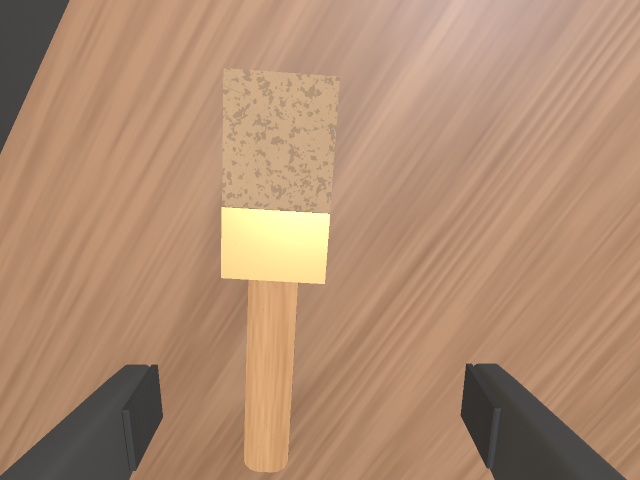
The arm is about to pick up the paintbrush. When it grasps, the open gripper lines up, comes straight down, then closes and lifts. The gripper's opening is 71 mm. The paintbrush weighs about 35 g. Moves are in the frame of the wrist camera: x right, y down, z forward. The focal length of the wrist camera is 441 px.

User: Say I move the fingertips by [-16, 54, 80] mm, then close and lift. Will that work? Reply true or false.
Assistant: true

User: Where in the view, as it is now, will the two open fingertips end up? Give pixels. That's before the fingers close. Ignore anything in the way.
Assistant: [192, 453] and [363, 452]

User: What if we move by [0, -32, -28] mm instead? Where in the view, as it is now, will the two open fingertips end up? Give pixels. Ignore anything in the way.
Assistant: [101, 260] and [514, 260]

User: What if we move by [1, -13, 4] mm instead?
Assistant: [171, 329] and [462, 329]

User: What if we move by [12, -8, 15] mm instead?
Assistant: [225, 340] and [487, 340]

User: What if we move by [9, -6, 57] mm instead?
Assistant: [243, 319] and [437, 319]

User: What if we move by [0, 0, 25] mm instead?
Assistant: [192, 361] and [435, 360]

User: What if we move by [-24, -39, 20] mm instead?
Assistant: [102, 226] and [356, 227]

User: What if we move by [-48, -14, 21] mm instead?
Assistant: [18, 314] and [270, 314]

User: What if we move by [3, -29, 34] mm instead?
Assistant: [209, 259] and [436, 259]
